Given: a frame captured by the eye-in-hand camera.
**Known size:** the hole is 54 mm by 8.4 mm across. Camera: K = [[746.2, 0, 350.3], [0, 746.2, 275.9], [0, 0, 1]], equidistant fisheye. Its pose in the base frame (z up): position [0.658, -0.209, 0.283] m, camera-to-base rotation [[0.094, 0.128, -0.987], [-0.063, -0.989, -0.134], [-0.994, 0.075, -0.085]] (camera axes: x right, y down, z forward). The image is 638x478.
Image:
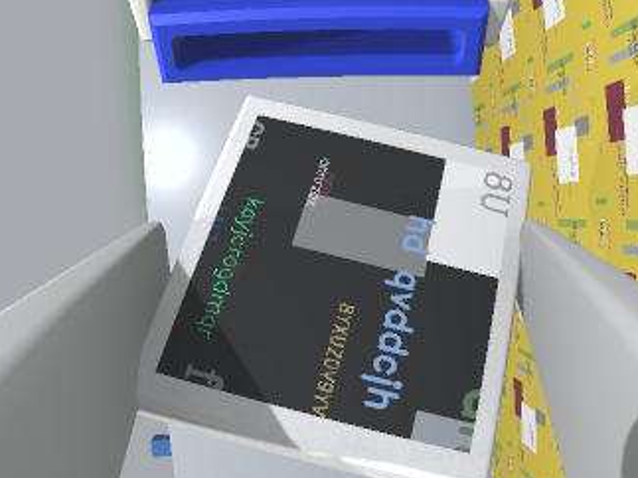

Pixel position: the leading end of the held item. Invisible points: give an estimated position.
(388, 136)
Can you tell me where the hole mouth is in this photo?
(317, 48)
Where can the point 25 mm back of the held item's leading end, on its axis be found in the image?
(357, 249)
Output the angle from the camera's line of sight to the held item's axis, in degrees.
49
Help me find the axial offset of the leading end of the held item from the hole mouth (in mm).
14
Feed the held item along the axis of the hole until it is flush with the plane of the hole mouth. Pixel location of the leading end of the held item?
(384, 88)
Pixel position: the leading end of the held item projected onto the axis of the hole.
(317, 95)
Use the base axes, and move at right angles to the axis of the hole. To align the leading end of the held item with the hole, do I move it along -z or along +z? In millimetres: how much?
13 mm +z
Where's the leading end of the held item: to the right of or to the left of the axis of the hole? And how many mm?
12 mm right
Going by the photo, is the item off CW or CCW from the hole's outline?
It's off 6° CW.
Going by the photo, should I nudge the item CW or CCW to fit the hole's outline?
Nudge it 6° CCW.
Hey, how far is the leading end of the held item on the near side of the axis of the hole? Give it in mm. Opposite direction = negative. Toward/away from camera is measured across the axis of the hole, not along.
-10
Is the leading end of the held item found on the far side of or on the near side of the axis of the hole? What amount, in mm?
10 mm to the far side
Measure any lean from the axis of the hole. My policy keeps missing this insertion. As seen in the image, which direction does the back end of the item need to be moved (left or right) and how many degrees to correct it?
Right, 15 degrees
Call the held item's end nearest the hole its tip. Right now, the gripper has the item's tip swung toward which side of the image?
Right
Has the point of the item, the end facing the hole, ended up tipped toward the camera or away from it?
Toward the camera
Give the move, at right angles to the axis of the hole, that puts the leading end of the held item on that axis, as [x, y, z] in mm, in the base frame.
[6.1, 7.3, 12.7]
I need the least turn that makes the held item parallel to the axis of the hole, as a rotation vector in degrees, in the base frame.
[10, 10, 5]
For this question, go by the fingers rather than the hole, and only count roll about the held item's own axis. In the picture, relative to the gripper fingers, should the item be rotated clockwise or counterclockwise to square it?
It should be rotated counterclockwise.
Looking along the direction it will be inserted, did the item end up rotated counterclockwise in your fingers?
No
